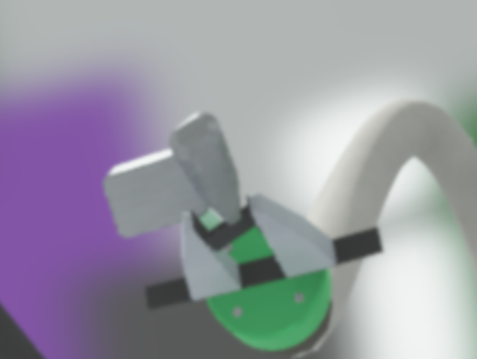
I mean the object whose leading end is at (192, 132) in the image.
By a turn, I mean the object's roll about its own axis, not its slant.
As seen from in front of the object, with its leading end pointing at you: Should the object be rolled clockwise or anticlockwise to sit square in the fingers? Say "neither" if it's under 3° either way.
Clockwise

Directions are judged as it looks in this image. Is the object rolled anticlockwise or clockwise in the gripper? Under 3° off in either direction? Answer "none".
Anticlockwise
